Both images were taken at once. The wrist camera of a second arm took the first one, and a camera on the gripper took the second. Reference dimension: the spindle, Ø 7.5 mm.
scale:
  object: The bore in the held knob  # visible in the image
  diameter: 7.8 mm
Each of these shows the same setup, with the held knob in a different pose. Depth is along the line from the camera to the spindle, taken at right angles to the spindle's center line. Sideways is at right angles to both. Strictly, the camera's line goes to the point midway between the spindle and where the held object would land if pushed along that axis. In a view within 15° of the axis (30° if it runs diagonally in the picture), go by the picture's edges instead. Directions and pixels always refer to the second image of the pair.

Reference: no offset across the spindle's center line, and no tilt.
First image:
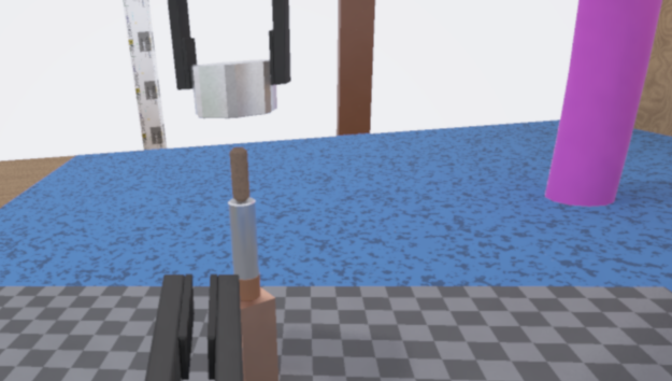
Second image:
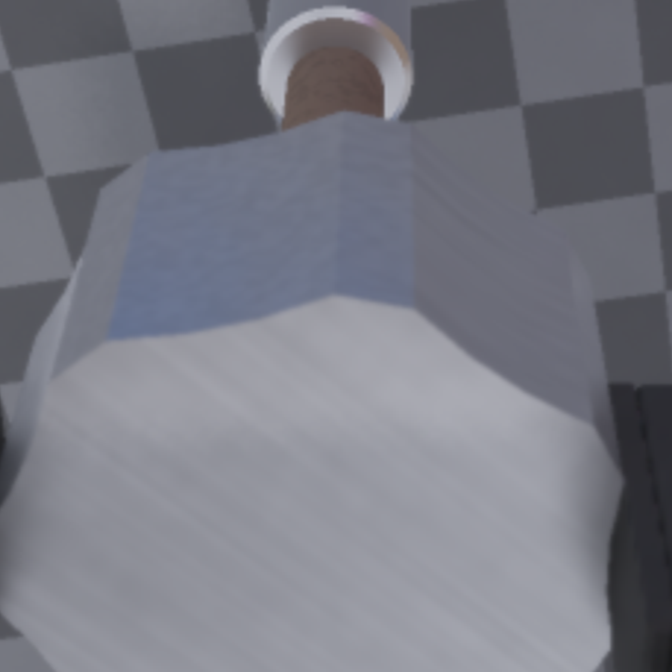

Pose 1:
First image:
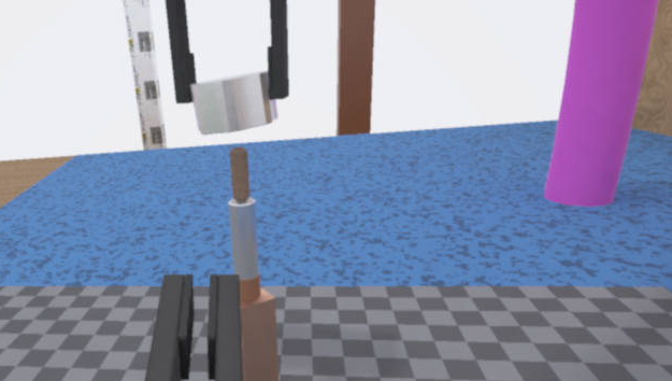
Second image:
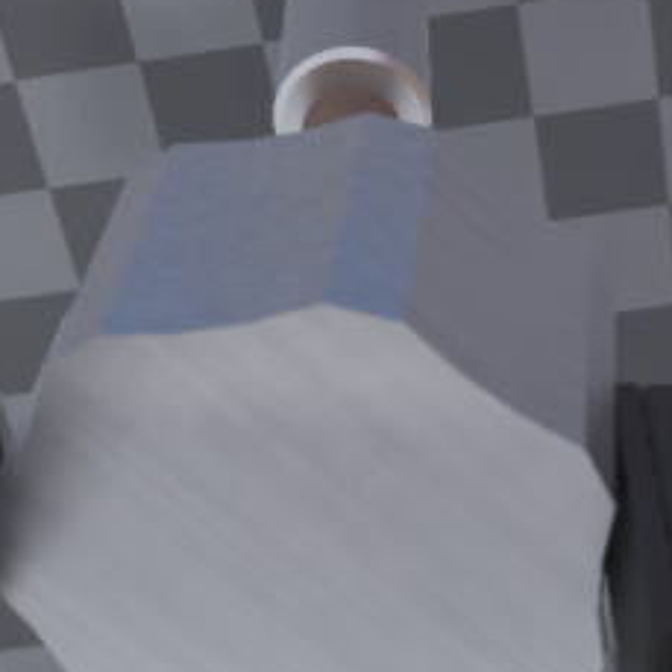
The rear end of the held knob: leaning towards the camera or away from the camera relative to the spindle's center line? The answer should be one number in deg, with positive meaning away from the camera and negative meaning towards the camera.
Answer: +1
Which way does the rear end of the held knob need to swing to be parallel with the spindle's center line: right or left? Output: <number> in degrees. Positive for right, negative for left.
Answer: +6
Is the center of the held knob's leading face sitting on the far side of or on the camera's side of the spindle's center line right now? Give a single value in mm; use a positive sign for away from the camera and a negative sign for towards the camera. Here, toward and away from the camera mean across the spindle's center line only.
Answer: -1.3
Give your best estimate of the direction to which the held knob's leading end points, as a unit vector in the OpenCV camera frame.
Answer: [0.10, -0.56, 0.82]

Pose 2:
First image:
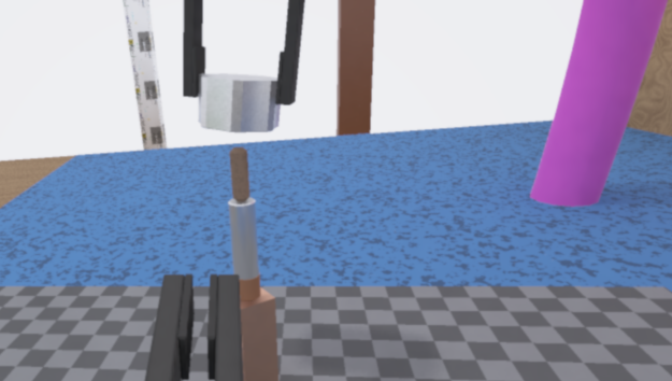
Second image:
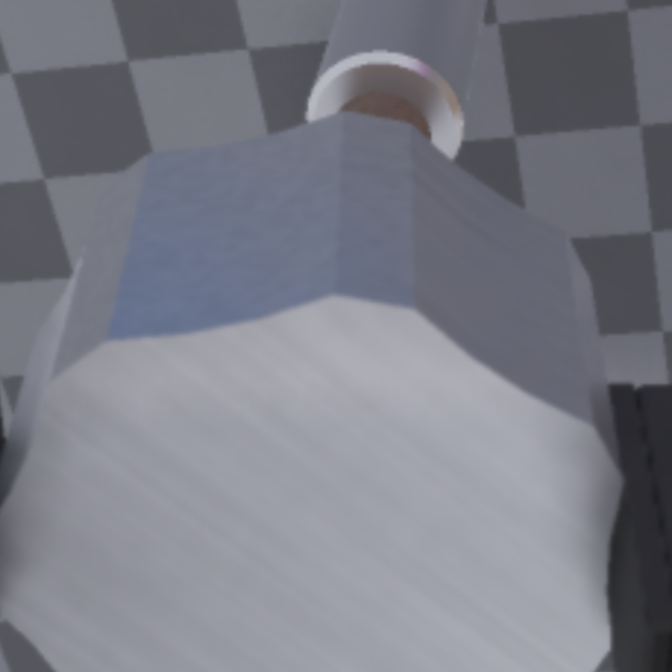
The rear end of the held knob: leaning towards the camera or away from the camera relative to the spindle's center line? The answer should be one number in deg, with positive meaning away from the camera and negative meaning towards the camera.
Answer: -3
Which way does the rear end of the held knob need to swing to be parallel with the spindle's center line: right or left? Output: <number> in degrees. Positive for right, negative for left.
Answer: -6
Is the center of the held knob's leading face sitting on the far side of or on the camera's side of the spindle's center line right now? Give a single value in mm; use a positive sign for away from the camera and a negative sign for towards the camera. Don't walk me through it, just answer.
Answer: -1.6
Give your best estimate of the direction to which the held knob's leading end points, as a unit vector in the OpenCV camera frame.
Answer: [0.00, -0.54, 0.84]

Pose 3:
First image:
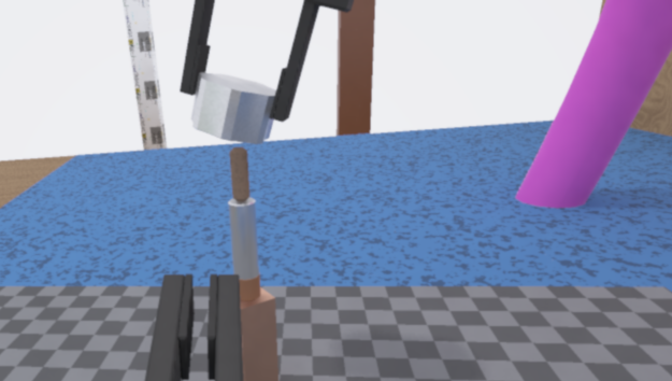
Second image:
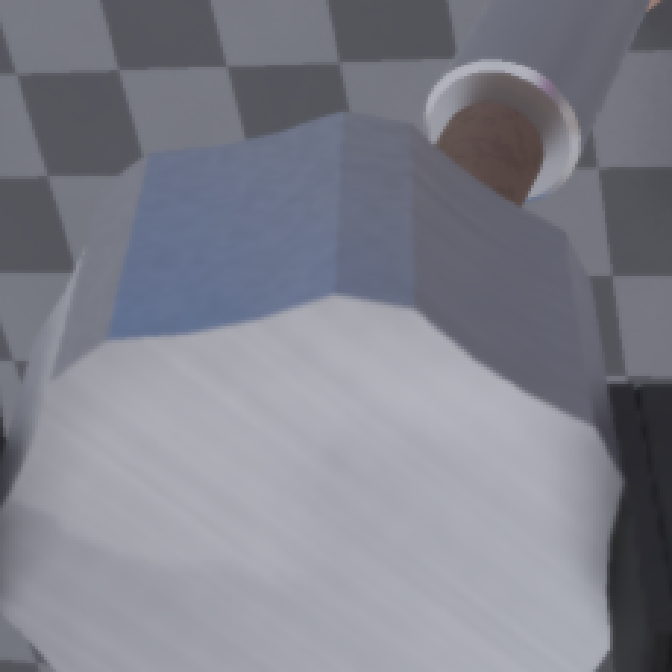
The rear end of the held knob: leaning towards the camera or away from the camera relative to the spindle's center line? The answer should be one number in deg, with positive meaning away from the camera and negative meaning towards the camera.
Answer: -8
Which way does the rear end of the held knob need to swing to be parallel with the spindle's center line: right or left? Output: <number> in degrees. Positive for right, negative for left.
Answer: -15
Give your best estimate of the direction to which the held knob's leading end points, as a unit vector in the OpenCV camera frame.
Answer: [0.00, -0.54, 0.84]
